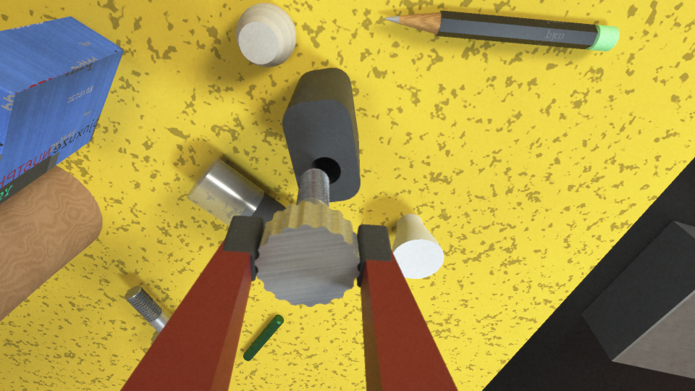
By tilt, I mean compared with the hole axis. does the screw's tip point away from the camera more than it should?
yes
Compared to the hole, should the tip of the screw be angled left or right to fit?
Right.
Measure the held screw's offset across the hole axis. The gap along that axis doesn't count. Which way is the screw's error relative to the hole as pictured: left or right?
Left
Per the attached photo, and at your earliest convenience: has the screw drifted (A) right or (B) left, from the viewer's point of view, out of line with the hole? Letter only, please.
B
